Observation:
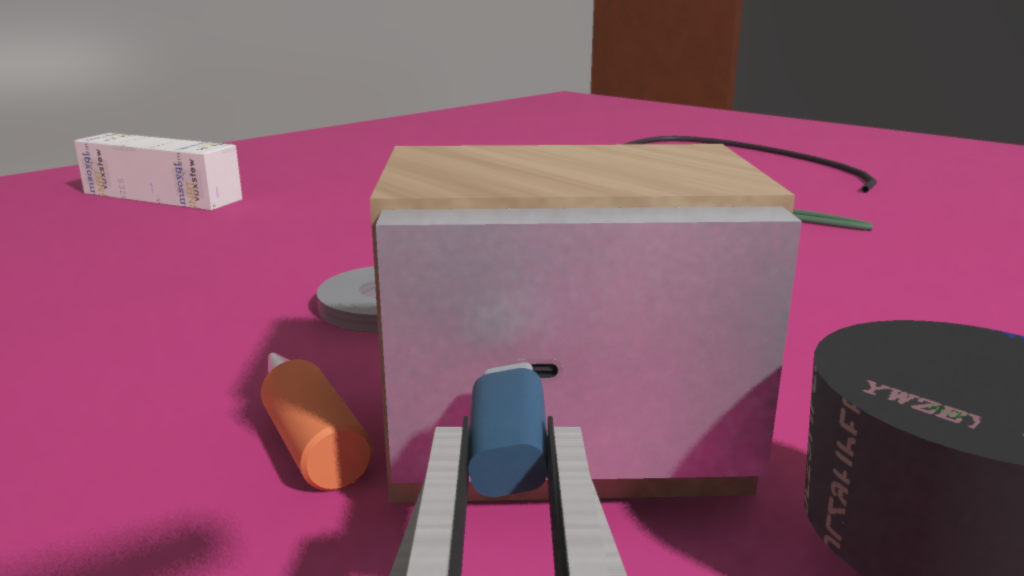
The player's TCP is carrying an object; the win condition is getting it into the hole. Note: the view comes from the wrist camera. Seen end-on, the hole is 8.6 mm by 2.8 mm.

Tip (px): [508, 371]
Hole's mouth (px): [533, 370]
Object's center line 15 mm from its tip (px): [508, 416]
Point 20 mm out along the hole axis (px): [542, 429]
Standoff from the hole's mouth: 5.7 mm
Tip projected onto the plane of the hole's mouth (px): [507, 356]
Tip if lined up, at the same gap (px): [536, 385]
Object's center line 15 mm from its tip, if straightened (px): [511, 416]
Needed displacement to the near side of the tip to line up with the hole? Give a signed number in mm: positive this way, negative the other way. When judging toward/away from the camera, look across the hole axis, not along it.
-3.3
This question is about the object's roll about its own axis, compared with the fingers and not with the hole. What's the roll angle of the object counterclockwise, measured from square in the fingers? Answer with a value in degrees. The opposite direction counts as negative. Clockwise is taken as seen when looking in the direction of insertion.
11
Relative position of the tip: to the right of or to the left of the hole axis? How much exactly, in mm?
4.4 mm left
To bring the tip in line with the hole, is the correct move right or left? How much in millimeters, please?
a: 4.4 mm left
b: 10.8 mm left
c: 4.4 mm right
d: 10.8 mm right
c
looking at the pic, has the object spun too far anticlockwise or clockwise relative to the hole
anticlockwise
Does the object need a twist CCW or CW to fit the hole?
It needs an 11° twist CW.
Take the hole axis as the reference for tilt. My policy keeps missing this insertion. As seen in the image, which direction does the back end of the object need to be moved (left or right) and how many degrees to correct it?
Right, 2 degrees
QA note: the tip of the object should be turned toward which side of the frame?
Left
